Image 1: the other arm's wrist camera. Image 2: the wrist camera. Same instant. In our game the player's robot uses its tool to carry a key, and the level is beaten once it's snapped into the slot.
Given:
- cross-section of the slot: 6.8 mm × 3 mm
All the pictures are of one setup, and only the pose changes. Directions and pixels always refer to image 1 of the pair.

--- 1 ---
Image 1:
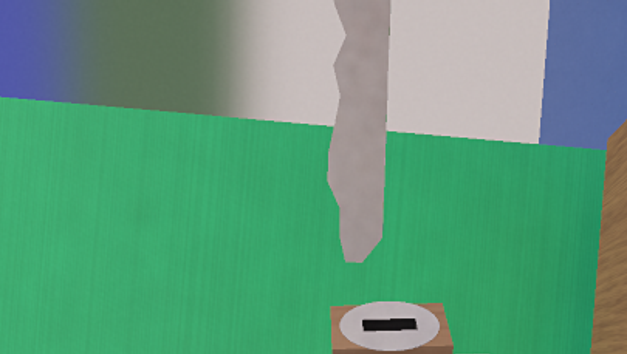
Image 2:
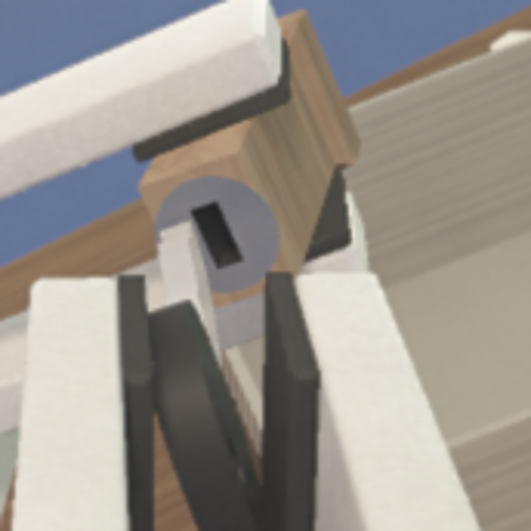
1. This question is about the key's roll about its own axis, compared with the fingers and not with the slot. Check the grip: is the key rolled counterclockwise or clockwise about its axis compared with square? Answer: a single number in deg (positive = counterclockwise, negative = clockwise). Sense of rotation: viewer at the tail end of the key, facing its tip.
19
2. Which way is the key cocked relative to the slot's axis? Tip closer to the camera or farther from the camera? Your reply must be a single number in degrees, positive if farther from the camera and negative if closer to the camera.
-15
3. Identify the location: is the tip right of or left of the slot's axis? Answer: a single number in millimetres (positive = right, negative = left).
-4.3
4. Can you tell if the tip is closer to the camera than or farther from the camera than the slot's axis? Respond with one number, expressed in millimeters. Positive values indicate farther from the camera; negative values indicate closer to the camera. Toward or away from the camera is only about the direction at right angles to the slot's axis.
-0.3
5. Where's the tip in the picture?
(354, 260)
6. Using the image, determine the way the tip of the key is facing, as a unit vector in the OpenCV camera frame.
[-0.04, 0.95, 0.32]

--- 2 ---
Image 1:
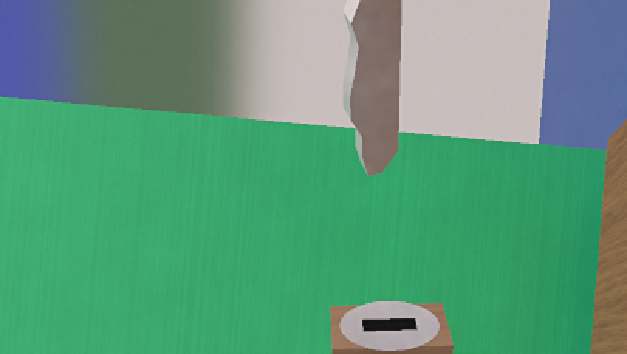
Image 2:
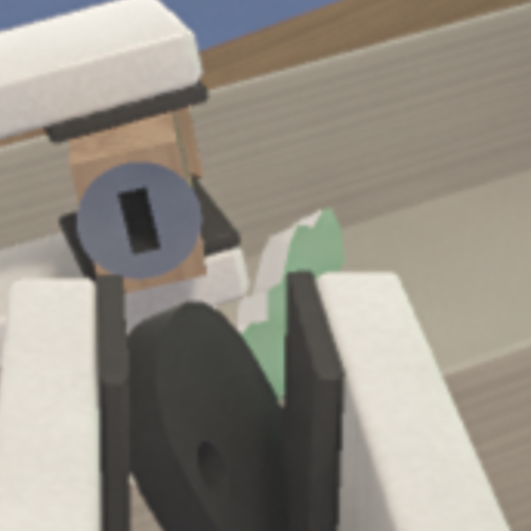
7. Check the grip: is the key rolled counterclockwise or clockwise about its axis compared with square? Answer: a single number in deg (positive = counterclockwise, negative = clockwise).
30
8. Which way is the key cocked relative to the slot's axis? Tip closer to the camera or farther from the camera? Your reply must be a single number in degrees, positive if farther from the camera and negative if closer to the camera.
19
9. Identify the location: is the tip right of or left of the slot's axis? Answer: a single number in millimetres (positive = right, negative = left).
-2.4
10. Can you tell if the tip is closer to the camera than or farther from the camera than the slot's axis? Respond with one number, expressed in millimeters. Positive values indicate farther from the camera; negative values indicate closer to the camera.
16.9
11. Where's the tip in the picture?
(371, 168)
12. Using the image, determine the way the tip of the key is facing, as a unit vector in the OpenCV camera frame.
[-0.01, 0.61, 0.79]

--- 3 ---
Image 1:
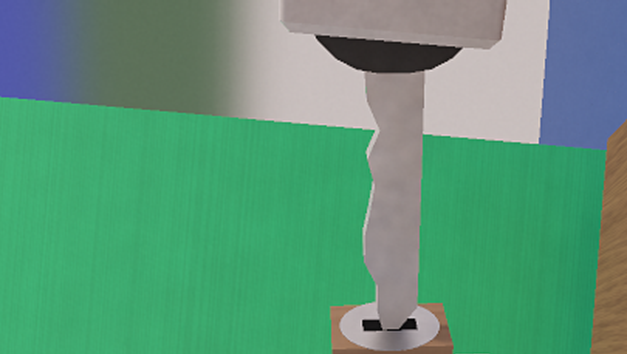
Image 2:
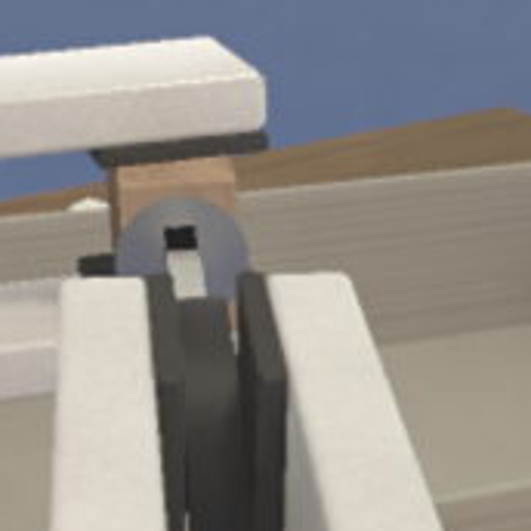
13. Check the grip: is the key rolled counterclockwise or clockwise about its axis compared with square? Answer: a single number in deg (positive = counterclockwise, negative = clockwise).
3
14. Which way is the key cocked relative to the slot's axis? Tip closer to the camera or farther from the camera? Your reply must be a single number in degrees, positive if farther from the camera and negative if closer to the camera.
0
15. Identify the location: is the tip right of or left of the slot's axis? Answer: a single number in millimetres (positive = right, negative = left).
0.0
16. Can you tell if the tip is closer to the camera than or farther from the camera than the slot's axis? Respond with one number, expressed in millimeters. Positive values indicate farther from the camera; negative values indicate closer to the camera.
0.0
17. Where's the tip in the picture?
(389, 324)
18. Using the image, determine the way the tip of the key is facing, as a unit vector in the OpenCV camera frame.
[-0.01, 0.83, 0.55]

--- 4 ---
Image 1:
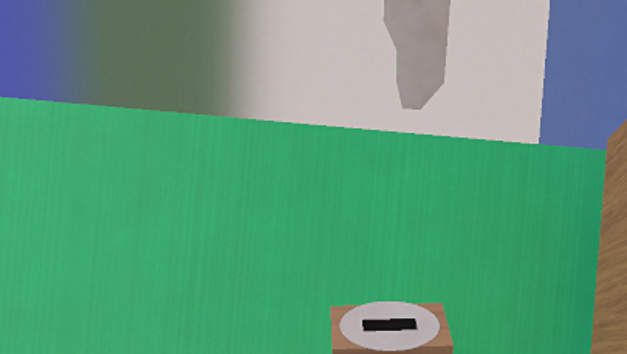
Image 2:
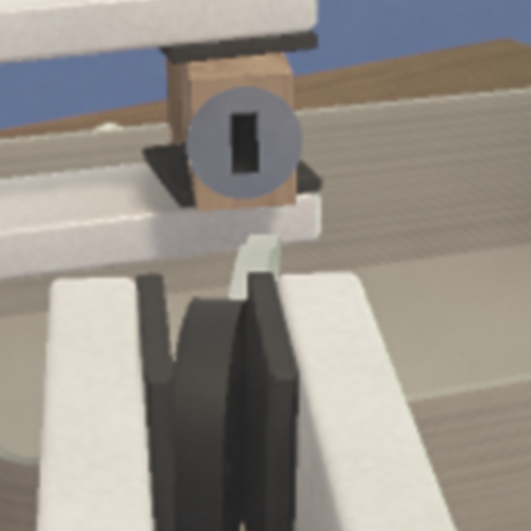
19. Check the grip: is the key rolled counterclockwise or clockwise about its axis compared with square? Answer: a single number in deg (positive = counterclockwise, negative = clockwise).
0
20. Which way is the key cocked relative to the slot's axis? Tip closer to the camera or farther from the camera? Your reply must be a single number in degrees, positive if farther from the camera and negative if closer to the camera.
11
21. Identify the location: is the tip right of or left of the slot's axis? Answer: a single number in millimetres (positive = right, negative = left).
2.1
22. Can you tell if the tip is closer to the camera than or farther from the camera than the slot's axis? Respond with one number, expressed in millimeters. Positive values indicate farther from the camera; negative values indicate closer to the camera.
-0.2
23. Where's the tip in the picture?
(411, 103)
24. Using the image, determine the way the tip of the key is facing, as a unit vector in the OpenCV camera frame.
[-0.03, 0.71, 0.70]

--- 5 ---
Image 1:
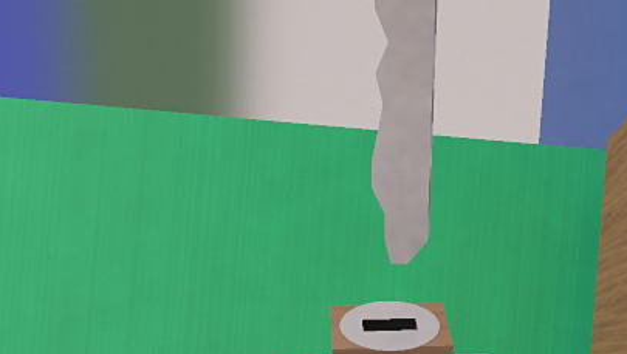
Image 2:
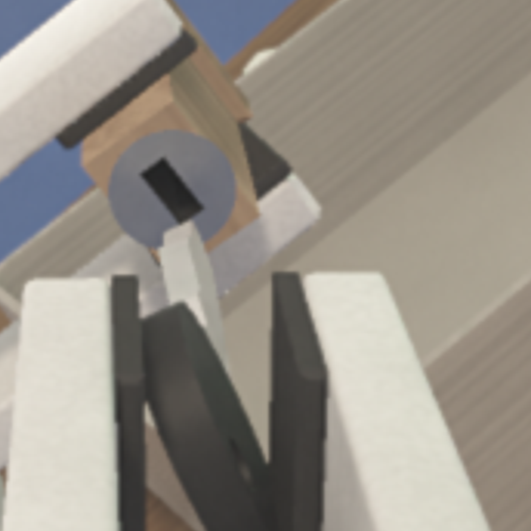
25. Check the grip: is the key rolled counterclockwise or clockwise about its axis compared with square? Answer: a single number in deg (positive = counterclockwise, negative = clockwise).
25
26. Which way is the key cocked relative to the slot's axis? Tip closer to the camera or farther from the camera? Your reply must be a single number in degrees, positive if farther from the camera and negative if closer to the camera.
0
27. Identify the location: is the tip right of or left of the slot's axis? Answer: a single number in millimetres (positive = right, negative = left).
1.2
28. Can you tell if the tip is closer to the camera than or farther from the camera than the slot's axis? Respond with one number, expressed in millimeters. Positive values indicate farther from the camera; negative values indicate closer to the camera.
0.0
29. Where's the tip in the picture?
(400, 258)
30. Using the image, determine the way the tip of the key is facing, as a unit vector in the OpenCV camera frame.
[-0.01, 0.84, 0.55]

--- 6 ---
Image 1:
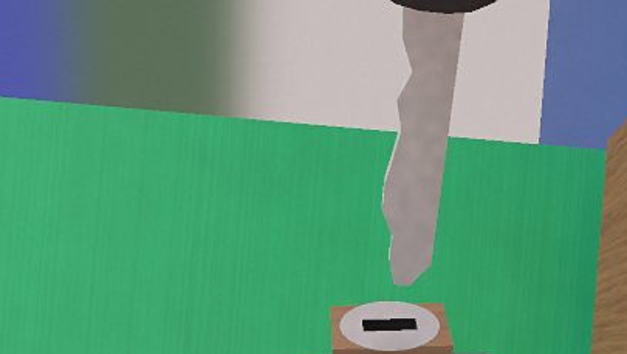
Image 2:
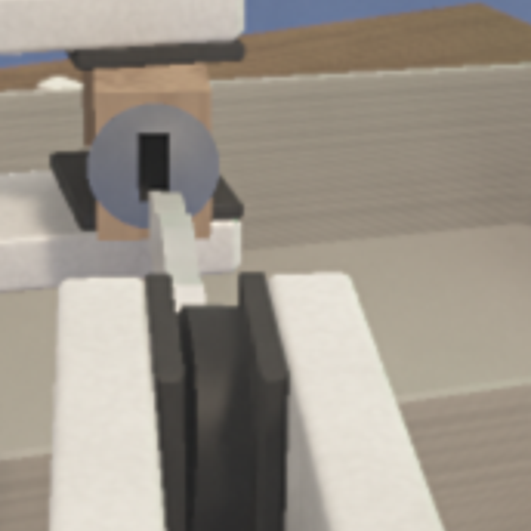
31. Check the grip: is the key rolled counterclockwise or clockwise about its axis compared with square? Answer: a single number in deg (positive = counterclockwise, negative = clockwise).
-3
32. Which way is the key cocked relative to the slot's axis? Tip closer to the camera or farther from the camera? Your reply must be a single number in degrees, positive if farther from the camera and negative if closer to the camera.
-2
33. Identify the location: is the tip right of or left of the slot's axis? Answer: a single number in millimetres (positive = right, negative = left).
1.3
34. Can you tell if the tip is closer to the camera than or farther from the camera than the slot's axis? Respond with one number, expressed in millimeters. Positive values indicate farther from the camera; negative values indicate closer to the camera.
0.9
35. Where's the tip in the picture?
(400, 280)
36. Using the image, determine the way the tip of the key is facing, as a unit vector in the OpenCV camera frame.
[-0.10, 0.85, 0.51]
